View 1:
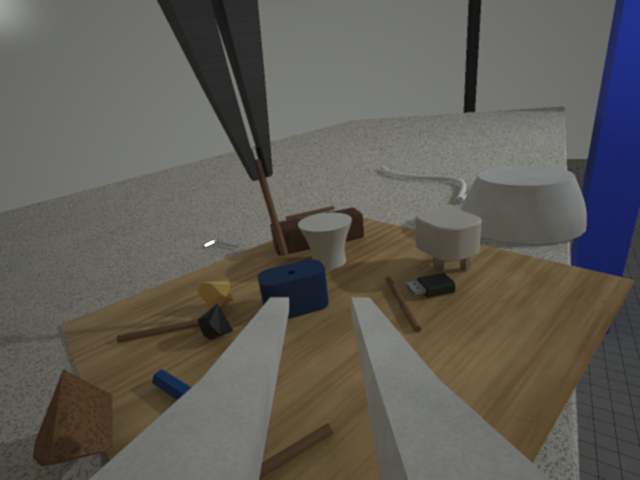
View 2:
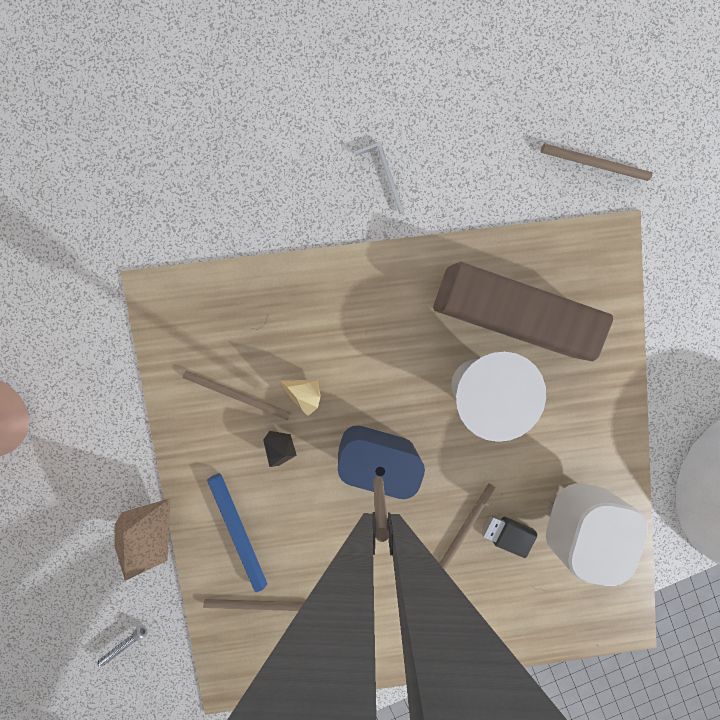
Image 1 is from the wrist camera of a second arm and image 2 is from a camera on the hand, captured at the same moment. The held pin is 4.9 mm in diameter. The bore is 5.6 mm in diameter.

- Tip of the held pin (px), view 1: (284, 254)
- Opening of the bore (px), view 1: (291, 272)
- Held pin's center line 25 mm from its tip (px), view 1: (274, 220)
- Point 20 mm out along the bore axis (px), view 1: (287, 246)
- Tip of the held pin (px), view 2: (378, 480)
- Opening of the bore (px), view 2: (380, 471)
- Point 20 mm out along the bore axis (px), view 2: (383, 487)
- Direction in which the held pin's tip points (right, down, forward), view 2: [0.03, 0.02, 1.00]
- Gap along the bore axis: 15 mm
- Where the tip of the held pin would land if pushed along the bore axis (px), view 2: (376, 469)
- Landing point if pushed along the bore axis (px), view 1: (287, 273)

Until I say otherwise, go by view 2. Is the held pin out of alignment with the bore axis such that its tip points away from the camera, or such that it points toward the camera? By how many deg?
8° away

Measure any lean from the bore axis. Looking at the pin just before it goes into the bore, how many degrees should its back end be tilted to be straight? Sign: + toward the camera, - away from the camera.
-8°

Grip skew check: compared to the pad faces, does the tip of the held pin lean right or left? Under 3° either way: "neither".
neither

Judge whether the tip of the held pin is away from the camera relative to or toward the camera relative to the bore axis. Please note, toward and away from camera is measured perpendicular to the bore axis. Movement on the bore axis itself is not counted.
Toward

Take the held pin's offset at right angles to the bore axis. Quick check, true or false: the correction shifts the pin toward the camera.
False

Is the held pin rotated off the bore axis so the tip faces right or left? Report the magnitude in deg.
2° right

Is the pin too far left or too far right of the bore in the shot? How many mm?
Left, 2 mm

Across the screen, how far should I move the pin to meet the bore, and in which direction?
2 mm to the right

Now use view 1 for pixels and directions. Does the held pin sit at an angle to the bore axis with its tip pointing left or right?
Right
